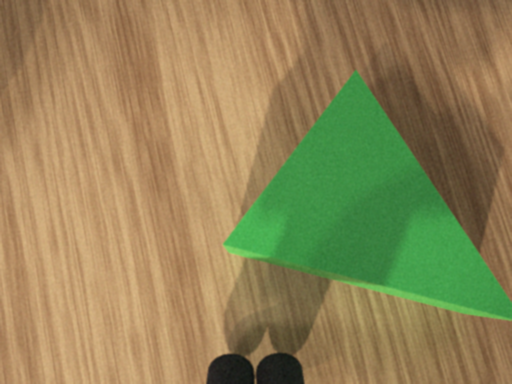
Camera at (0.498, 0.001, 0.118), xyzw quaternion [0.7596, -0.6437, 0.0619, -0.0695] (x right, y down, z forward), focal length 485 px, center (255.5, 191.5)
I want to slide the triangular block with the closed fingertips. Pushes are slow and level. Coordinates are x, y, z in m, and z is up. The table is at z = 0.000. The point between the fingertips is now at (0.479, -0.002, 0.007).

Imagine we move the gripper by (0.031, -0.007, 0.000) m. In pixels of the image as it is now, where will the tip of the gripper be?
(305, 235)

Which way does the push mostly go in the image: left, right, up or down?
up

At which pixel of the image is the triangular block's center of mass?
(352, 216)

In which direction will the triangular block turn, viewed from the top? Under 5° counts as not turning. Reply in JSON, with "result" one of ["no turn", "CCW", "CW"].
{"result": "CW"}
